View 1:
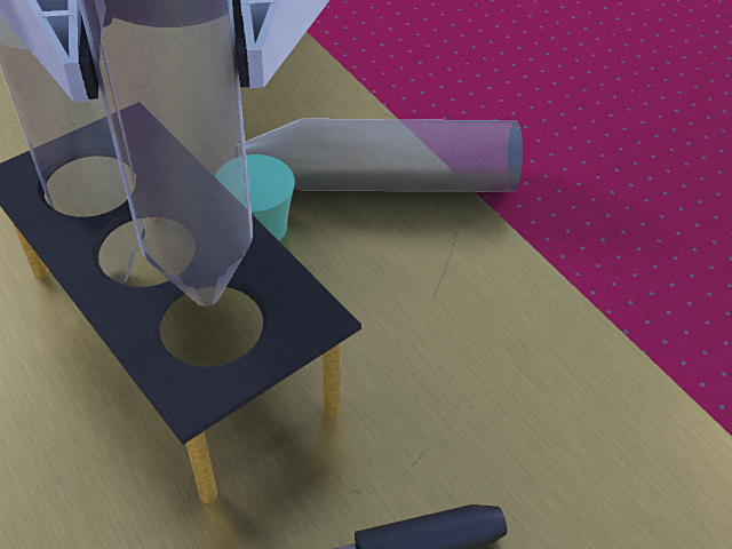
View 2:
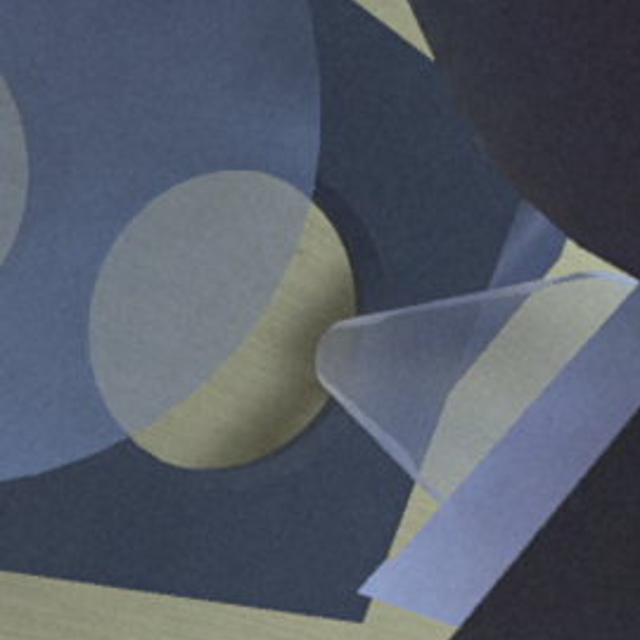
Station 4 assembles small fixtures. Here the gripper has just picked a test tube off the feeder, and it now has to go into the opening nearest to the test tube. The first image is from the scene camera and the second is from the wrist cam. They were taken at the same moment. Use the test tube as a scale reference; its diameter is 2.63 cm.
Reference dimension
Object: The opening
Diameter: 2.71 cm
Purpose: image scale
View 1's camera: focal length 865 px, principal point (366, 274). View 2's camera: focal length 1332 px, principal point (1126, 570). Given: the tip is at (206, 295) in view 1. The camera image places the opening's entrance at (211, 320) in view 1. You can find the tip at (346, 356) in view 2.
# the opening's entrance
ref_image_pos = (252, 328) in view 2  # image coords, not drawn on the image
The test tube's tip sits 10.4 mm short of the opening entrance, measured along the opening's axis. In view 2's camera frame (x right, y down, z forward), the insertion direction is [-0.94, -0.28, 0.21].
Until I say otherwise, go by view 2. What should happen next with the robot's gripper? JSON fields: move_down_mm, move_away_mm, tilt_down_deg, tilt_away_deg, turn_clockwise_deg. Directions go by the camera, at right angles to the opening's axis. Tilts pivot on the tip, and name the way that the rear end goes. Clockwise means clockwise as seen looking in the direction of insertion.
{"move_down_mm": 0.1, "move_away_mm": 0.1, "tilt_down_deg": 0, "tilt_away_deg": 0, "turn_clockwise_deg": 0}
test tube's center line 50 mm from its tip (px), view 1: (181, 149)
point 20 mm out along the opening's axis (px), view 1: (202, 272)
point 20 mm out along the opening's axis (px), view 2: (438, 385)
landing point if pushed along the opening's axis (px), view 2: (252, 327)
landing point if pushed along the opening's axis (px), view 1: (210, 320)
